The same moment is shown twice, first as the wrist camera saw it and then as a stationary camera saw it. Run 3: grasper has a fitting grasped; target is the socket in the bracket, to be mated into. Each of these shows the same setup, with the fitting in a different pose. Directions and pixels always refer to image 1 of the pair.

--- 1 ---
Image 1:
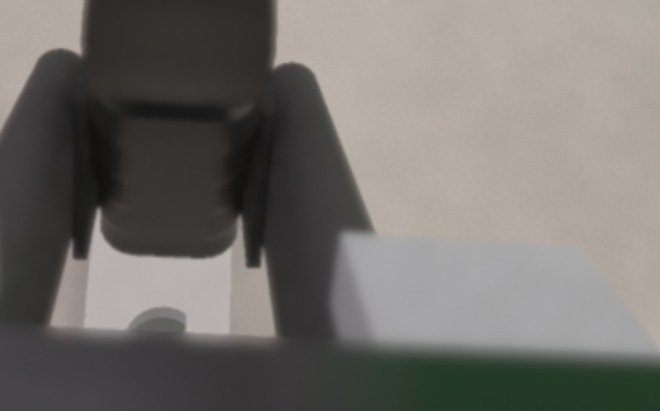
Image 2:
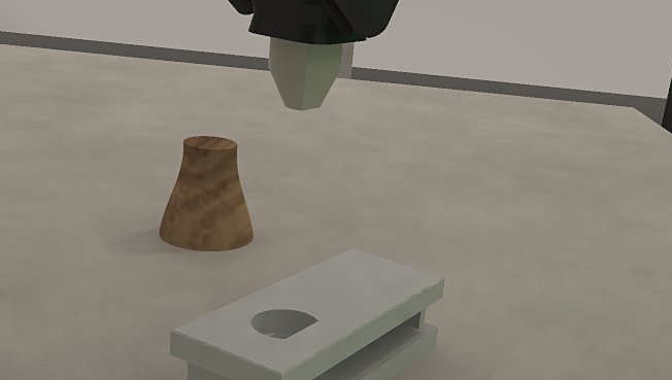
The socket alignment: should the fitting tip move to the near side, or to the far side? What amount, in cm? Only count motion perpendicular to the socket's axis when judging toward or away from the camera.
0.00 cm

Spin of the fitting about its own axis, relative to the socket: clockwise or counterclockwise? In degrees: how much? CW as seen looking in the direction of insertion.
0 degrees

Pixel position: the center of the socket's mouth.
[162, 343]

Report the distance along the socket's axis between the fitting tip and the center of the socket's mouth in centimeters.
5.04 cm

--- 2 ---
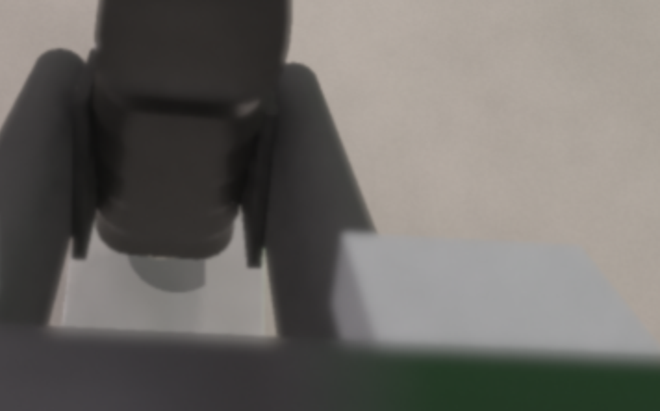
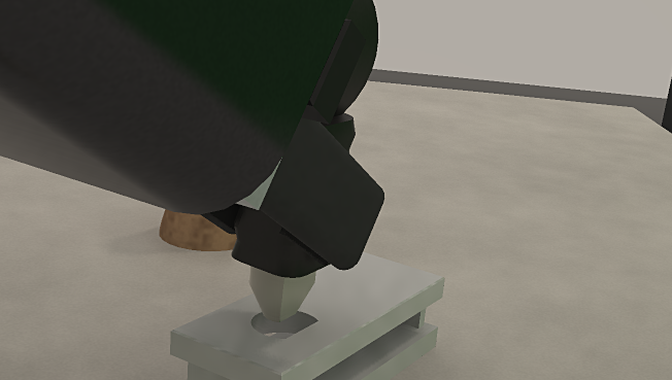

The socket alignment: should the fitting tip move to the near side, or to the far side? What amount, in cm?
0.10 cm to the near side

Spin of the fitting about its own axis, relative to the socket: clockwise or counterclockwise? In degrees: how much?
0 degrees

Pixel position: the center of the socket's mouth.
[177, 246]

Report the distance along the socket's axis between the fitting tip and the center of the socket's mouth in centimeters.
0.10 cm

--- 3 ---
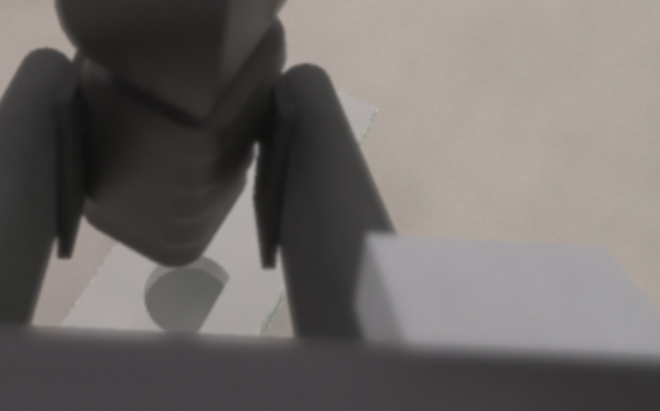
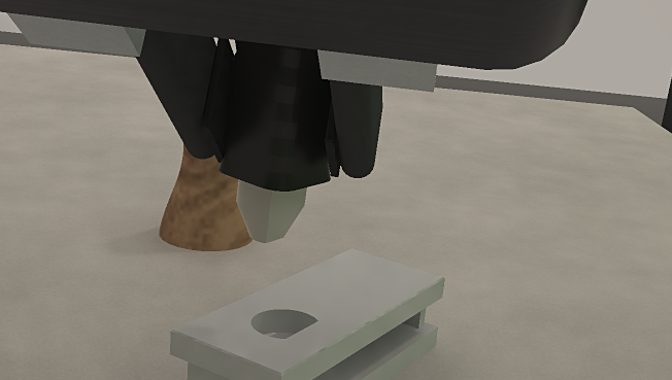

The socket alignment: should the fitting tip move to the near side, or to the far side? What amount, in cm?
0.15 cm to the near side

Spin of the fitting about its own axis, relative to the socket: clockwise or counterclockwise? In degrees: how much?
1 degree clockwise

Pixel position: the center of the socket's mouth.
[189, 295]

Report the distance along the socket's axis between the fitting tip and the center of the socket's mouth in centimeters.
1.97 cm

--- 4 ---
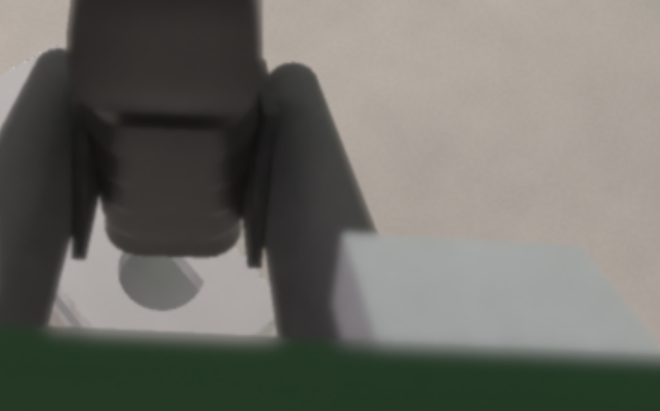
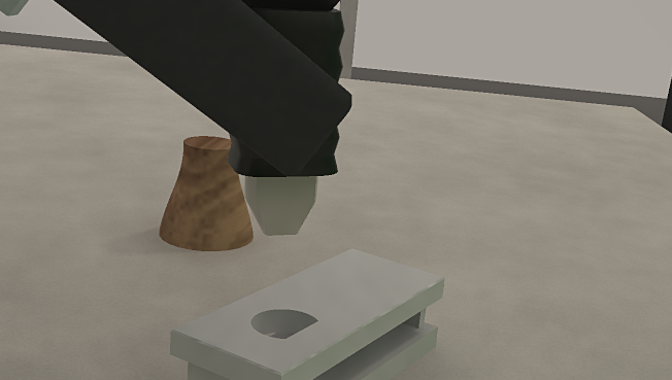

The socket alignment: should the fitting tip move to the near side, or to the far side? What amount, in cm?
0.34 cm to the far side

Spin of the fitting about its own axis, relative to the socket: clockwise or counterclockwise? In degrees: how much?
40 degrees clockwise

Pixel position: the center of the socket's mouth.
[161, 269]

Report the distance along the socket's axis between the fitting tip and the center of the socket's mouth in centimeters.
2.32 cm

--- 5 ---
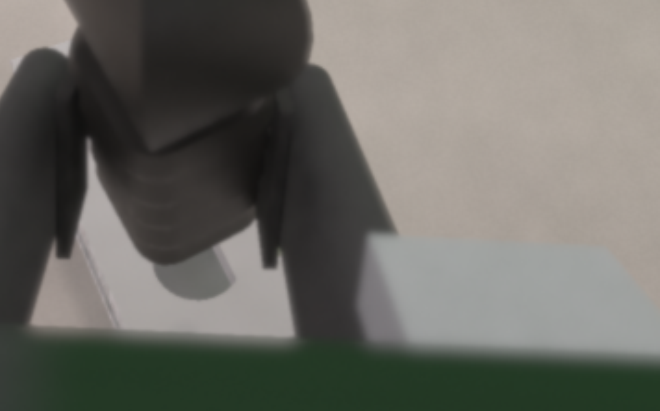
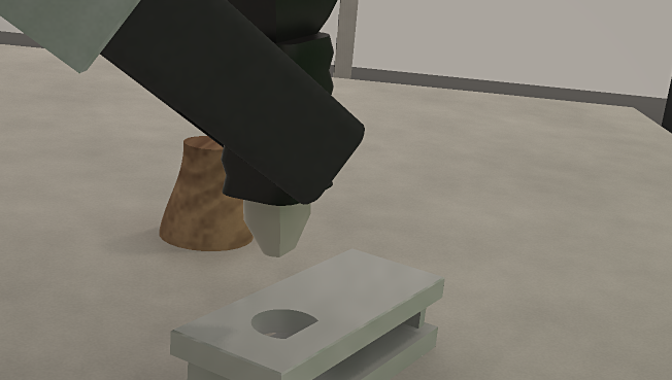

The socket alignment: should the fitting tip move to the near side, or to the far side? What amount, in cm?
0.14 cm to the far side

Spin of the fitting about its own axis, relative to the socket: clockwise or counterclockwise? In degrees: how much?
4 degrees counterclockwise

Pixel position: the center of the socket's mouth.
[197, 257]

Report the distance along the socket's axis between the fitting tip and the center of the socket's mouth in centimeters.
1.70 cm

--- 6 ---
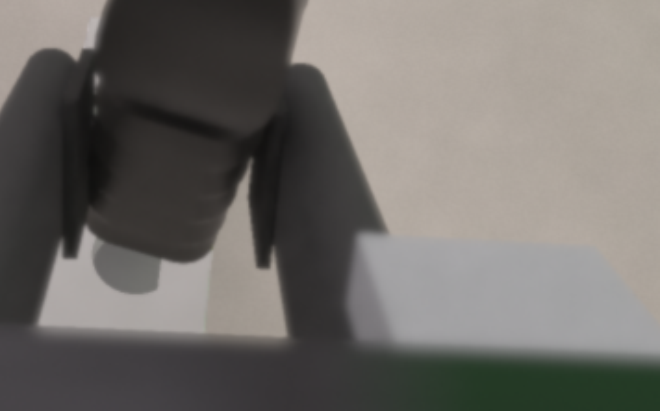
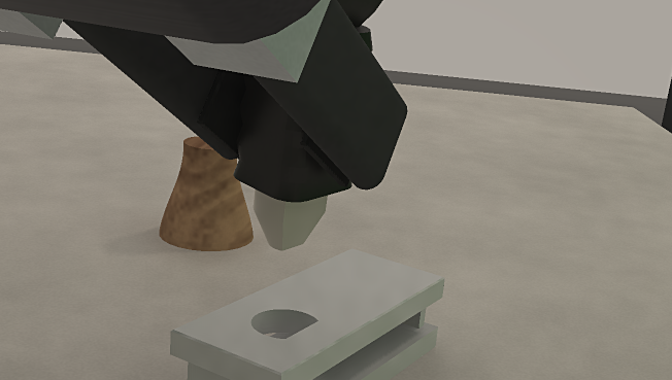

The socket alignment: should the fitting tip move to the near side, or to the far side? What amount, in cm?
0.59 cm to the far side

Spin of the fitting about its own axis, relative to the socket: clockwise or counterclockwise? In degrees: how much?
9 degrees clockwise

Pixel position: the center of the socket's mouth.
[136, 253]

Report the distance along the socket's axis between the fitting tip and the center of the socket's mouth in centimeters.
2.17 cm
